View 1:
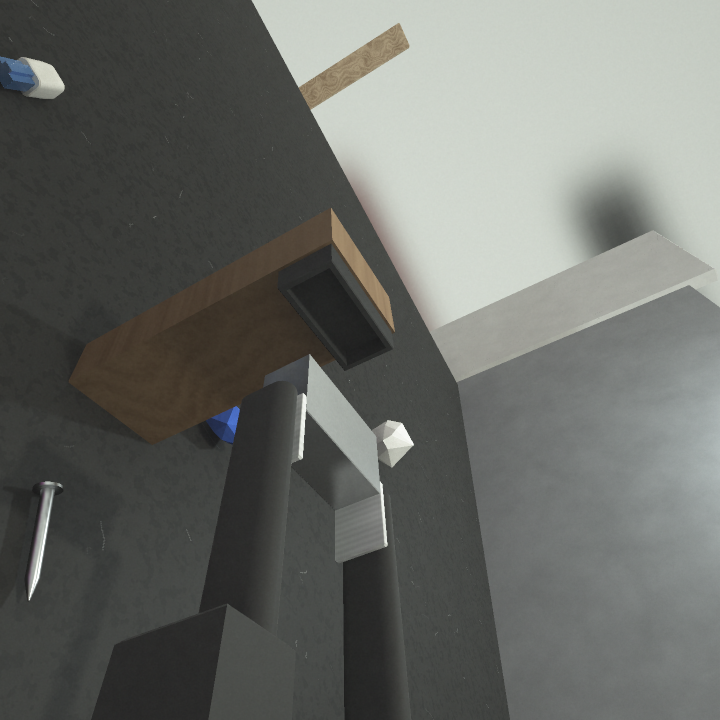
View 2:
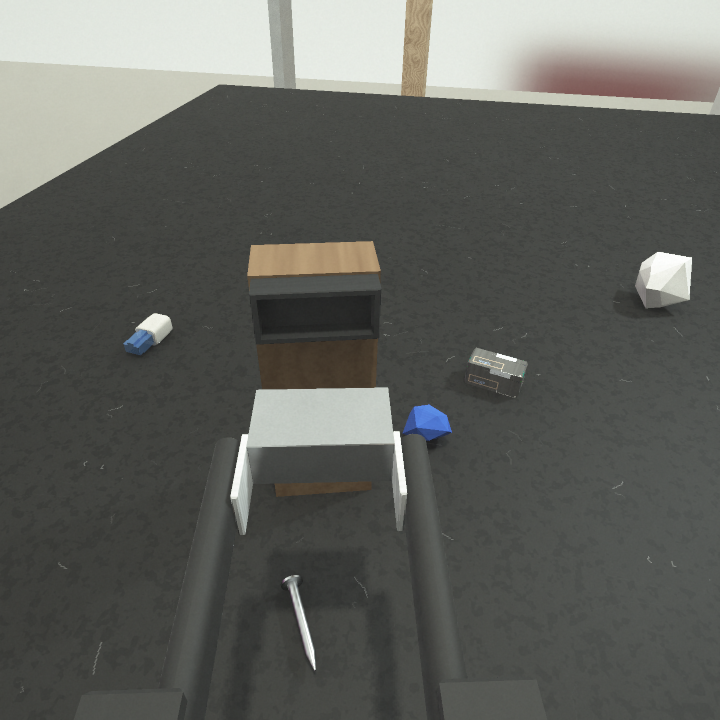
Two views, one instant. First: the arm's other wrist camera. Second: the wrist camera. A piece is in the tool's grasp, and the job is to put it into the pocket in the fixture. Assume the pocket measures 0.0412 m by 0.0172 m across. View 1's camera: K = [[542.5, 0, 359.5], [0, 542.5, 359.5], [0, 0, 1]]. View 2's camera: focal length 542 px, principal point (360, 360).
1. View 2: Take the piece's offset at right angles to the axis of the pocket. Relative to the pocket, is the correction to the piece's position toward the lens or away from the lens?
Toward the lens

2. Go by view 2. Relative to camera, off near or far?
Far

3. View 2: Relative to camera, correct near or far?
Near

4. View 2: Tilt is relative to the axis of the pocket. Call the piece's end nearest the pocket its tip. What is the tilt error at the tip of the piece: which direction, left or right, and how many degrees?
Right, 4°

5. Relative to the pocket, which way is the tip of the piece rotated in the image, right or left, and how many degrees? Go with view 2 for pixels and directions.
Right, 4 degrees
